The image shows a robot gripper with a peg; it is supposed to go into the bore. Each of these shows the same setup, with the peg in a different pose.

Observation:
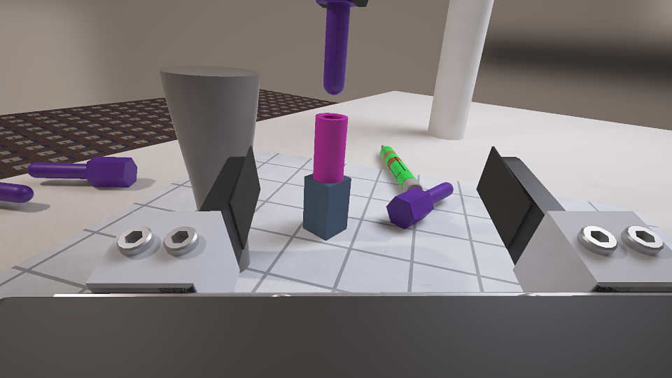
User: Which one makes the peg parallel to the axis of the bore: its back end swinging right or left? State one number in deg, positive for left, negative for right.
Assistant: 0
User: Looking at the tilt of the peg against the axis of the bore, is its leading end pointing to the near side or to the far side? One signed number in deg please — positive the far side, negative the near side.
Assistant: 0
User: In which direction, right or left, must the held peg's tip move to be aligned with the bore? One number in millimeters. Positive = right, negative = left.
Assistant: -0.1

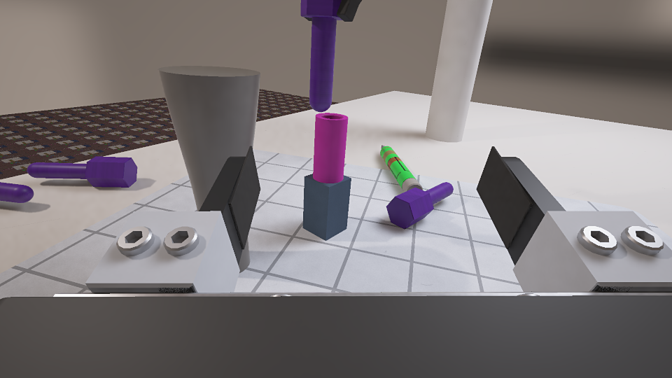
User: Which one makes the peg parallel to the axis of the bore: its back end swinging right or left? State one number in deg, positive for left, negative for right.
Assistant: 0
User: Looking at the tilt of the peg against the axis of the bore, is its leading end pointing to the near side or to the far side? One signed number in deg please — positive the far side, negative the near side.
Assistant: 0
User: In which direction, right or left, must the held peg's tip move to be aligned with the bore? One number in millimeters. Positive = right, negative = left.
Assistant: 7.7

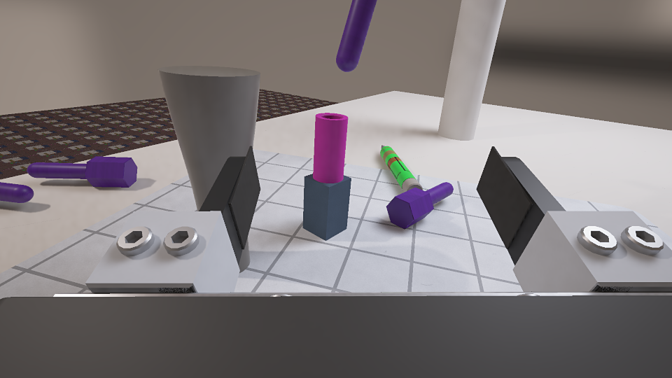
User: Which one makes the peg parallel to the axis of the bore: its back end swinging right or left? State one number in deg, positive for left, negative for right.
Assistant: 13
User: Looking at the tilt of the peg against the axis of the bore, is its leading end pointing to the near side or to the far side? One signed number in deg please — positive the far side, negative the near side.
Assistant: -11
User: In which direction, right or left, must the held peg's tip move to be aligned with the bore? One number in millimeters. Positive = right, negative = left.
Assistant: -5.8

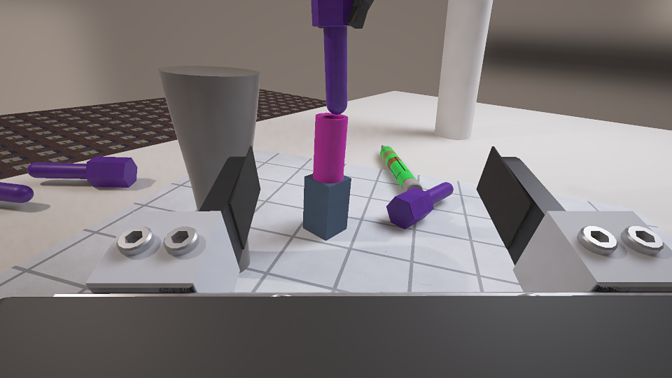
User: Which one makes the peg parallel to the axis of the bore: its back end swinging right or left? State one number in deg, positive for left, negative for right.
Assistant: -5
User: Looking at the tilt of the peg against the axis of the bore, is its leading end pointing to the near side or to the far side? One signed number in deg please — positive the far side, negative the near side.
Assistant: 3
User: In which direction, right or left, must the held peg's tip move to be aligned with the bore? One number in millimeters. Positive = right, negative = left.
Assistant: -3.3

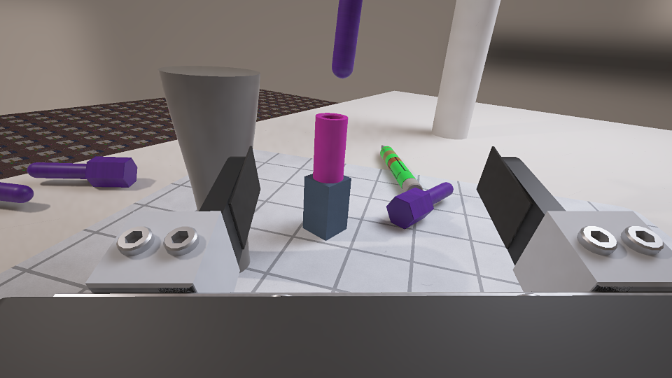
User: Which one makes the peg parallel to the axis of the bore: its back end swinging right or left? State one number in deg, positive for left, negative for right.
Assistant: 3
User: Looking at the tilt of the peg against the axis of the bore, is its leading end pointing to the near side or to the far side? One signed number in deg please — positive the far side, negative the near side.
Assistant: -3
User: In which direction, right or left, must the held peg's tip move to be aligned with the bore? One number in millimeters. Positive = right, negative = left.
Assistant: -4.4

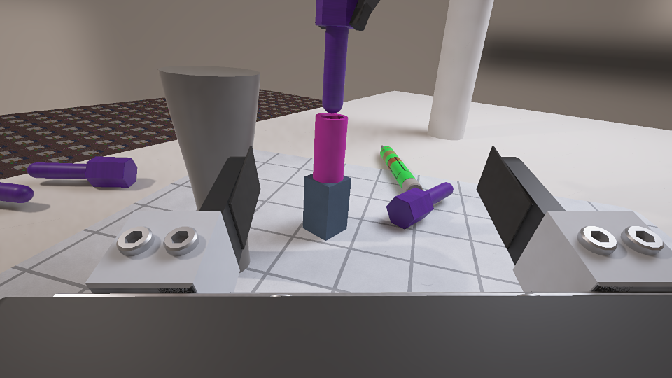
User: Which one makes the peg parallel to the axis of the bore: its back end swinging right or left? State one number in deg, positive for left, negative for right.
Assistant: 0
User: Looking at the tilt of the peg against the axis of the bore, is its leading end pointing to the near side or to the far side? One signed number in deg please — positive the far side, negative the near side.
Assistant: 0
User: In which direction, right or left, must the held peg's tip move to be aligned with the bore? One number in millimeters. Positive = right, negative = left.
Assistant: 0.0

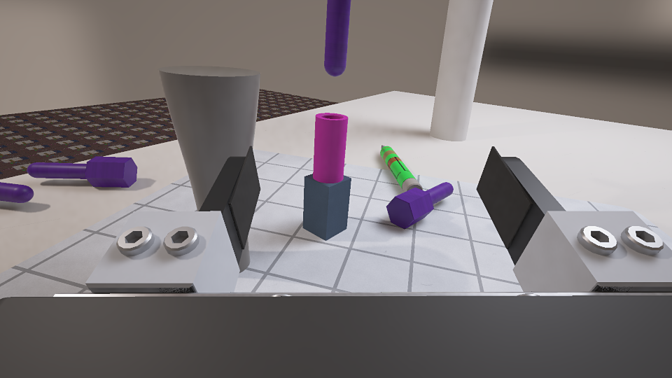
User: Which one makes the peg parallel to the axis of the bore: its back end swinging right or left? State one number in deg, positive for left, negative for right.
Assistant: 0
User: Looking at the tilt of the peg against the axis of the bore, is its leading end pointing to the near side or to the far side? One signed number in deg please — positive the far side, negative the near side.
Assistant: 0
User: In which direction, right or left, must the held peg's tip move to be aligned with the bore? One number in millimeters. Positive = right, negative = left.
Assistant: 0.0

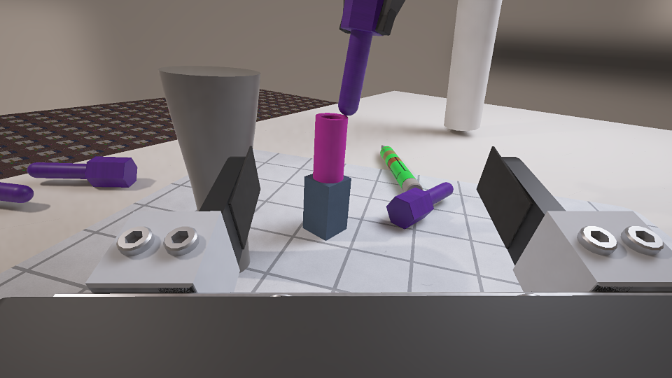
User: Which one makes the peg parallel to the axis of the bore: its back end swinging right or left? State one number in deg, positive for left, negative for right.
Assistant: 6
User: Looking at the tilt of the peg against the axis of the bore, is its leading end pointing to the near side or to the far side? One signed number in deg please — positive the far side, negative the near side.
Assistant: -2
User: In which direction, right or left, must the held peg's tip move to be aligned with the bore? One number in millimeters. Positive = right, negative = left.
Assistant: -9.7
